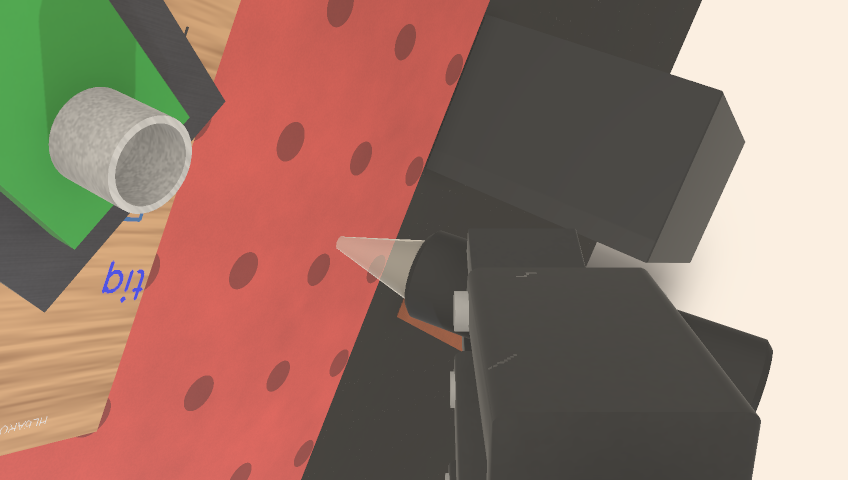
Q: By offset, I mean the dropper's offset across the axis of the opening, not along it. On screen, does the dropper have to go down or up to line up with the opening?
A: Down
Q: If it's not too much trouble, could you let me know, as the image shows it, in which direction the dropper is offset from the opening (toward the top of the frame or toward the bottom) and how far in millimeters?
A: Toward the top of the frame, 3.1 mm
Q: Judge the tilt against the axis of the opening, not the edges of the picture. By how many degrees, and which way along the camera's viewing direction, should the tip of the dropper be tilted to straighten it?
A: 5° away from the camera
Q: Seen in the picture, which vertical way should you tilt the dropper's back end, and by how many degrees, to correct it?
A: Down, 7°
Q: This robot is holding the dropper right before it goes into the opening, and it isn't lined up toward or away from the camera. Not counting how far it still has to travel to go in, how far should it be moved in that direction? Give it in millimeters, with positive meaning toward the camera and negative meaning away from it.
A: -6.4 mm
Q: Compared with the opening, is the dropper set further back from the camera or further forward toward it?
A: Further forward
